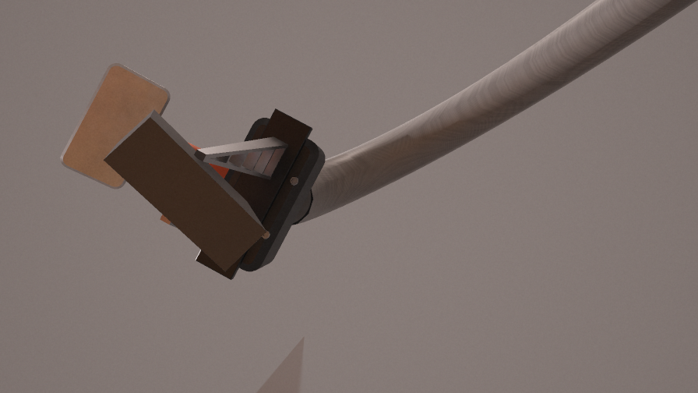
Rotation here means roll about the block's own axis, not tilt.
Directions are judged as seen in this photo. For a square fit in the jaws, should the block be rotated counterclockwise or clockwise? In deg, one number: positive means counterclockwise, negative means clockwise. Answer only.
18.6
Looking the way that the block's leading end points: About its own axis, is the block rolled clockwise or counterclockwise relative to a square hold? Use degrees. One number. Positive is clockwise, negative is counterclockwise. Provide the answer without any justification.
-18.6
